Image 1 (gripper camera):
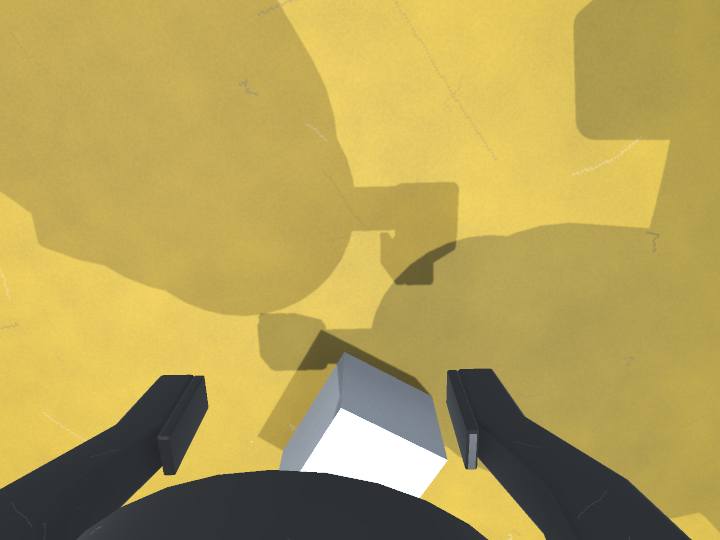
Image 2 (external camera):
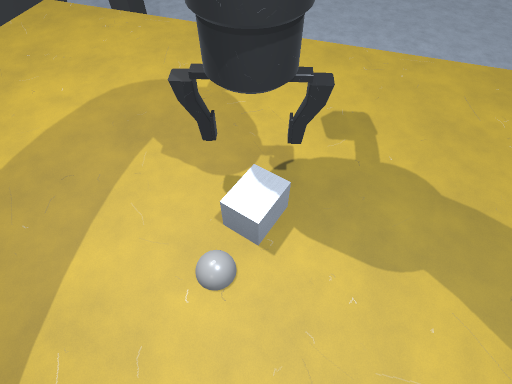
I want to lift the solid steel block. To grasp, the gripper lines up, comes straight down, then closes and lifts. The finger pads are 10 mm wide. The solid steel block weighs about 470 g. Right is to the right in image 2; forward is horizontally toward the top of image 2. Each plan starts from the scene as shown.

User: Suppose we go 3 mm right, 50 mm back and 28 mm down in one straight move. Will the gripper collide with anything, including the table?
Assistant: Yes.

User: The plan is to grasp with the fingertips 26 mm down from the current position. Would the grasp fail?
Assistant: Yes

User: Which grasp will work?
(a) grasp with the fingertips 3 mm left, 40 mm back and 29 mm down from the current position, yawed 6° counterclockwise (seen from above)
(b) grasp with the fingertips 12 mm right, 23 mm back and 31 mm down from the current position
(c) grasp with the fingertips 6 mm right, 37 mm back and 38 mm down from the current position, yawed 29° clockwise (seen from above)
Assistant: (c)

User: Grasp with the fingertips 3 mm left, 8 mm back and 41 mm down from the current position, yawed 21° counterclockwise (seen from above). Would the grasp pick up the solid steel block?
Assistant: No

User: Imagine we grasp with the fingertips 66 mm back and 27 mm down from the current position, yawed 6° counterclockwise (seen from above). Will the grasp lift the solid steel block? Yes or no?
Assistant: No

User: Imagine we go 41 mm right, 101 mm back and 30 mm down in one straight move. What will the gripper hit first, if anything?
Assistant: The solid steel block

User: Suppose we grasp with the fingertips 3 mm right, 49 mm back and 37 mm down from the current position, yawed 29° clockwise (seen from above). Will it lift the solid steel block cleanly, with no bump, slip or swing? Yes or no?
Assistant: Yes

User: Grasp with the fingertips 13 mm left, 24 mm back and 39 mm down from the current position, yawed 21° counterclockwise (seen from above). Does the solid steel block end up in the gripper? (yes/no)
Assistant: no

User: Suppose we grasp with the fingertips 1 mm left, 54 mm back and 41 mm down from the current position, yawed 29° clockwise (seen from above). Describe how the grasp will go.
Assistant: It's held firmly, and lifts cleanly.
